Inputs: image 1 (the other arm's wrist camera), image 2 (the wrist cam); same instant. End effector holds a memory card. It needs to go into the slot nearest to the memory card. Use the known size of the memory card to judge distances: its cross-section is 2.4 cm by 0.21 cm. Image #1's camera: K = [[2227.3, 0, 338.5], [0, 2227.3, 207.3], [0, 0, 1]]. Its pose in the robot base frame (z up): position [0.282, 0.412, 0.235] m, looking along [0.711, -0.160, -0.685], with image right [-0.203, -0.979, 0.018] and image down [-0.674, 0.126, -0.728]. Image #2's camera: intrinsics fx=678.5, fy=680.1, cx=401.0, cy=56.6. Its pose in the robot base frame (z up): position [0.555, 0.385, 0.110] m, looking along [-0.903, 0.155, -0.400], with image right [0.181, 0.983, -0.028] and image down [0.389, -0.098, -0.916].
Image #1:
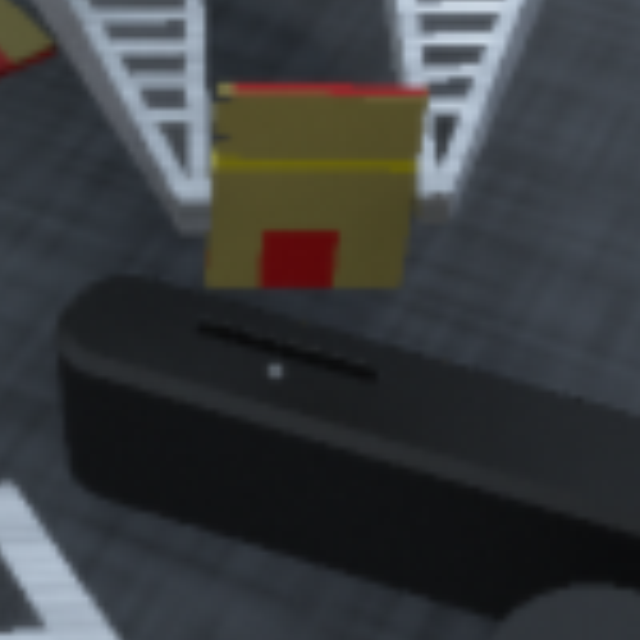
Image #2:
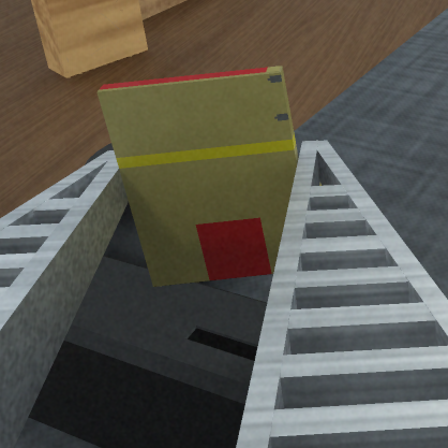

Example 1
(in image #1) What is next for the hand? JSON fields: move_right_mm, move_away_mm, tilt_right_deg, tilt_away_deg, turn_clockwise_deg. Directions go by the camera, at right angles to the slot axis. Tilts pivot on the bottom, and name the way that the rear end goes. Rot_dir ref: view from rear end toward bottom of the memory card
{"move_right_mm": -1.8, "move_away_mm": 1.7, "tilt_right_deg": -4, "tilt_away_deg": 2, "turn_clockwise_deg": 24}
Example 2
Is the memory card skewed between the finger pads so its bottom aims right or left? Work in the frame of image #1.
Left
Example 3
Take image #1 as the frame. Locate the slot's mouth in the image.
(287, 349)
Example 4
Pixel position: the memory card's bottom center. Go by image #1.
(302, 282)
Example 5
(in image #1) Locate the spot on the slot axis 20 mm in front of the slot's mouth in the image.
(287, 237)
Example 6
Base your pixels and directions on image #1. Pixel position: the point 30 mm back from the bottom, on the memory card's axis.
(322, 102)
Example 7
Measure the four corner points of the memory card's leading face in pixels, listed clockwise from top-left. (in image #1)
(204, 274), (398, 277), (399, 289), (205, 287)
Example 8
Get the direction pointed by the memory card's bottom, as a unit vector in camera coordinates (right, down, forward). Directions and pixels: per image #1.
[-0.09, 0.71, 0.70]
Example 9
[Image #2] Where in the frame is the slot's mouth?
(256, 352)
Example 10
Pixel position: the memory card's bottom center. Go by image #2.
(235, 274)
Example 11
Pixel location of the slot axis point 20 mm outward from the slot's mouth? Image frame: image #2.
(240, 248)
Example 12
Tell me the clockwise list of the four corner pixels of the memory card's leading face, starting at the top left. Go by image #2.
(157, 278), (316, 261), (315, 270), (153, 287)
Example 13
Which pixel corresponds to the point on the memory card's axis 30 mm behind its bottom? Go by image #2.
(193, 91)
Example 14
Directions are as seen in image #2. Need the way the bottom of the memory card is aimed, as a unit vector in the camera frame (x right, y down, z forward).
[0.10, 0.92, 0.37]
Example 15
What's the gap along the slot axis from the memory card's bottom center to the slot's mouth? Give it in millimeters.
14 mm
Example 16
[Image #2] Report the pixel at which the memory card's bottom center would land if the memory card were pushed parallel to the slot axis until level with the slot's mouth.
(247, 344)
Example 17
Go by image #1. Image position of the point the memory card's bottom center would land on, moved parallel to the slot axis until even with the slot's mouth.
(301, 359)
